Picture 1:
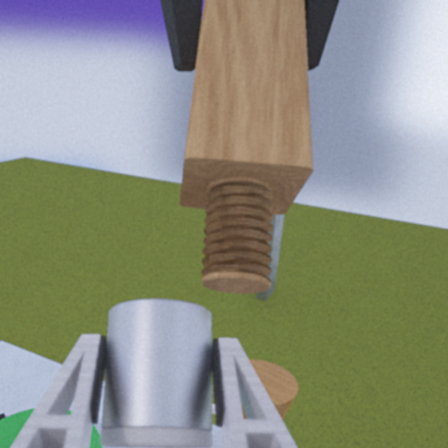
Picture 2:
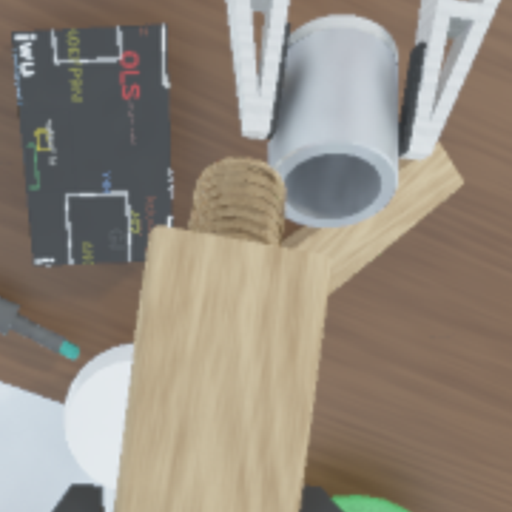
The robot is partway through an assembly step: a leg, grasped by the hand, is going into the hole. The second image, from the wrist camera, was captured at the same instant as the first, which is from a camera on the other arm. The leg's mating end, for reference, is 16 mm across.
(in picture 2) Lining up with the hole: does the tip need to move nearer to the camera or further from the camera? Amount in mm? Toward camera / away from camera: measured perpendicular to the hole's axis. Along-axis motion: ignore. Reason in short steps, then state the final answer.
Picture 2: tip at (241, 190), hole at (331, 187)
Picture 1: tip at (235, 286), hole at (160, 313)
Let g be the gap along the axis, d the offset away from picture 2's camera, and s the offset to the right in picture 2
s ≈ -15.6 mm
In picture 2 it looks -0.1 mm out along the axis: 0.77 g + 0.64 d + 0.04 s = -0.1
In picture 1 it looks 6.5 mm out along the axis: 0.96 g - 0.26 d + 0.05 s = 6.5
Solving: g = 5.9 mm, d = -6.3 mm
Final answer: Further, 6.3 mm

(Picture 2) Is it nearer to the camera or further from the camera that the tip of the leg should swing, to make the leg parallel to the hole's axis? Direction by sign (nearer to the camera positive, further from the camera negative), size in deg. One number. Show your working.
If it were straight, the leg would be seen about 50° from end-on
It's seen about 45° from end-on
Its tail end leans 50 - 45 = 5° nearer to the camera, so its tip points further from the camera
Final answer: 5

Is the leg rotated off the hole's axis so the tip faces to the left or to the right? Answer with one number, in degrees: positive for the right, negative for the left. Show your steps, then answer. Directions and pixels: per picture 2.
Tip at (241, 190)
50 mm back along its center line: (208, 441)
If it were straight, that would be at (223, 457)
The difference has a component of 13.4 px to the left
At about 6.6 px/mm, that's 13.4 / 6.6 = 2.0 mm
Its tail end leans asin(2.0 / 50) = 2° that way, so its tip points to the right
Final answer: 2
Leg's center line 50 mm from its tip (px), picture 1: (244, 92)
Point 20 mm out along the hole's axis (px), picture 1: (162, 232)
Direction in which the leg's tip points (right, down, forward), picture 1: [-0.08, 0.95, -0.29]
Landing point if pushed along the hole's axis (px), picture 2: (243, 163)
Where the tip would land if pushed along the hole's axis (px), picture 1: (236, 311)
